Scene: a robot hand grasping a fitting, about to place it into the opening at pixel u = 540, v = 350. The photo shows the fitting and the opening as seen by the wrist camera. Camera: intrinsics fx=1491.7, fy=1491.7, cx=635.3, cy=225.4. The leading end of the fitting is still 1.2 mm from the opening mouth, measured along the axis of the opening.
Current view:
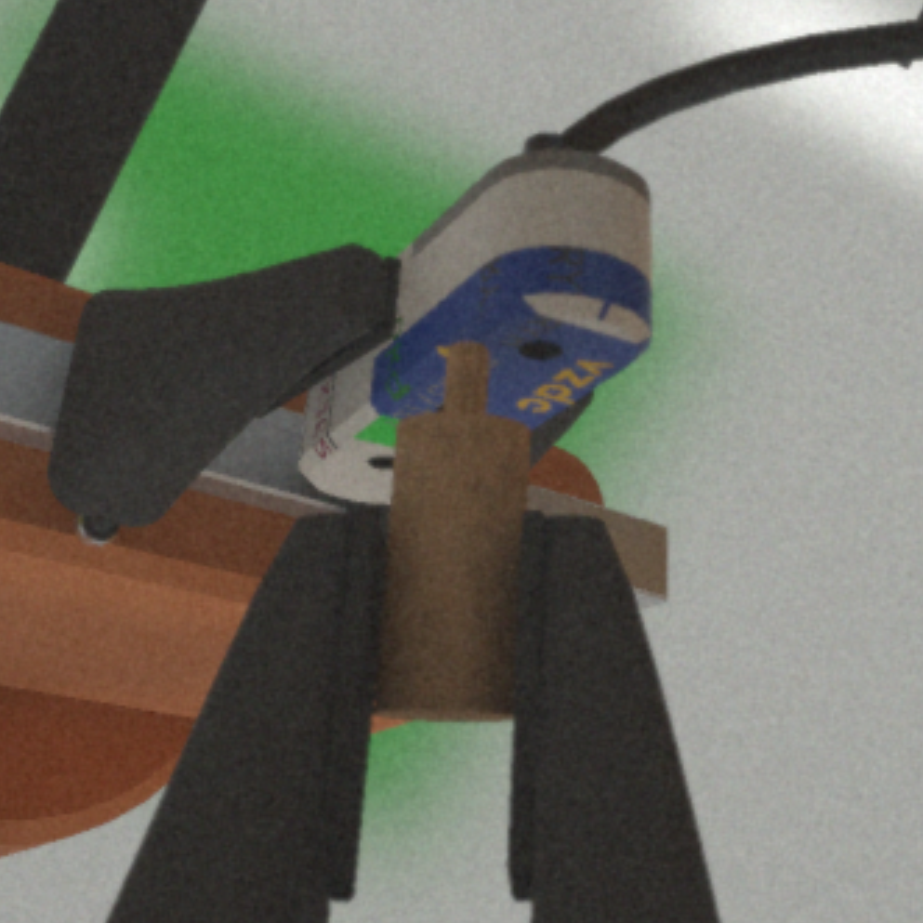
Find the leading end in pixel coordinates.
(468, 347)

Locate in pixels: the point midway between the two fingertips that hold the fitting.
(453, 532)

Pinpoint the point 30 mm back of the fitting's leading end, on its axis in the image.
(446, 709)

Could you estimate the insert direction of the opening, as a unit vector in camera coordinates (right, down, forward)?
[0.00, -0.86, 0.52]

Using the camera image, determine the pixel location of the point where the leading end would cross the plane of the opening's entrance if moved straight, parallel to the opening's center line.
(469, 334)

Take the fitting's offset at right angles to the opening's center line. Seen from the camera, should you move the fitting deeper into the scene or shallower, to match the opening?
Deeper

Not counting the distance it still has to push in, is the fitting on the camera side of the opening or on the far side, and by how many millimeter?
On the camera side, 2.5 mm.

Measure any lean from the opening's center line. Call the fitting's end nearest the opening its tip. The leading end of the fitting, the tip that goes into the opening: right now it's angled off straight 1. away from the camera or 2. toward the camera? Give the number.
2
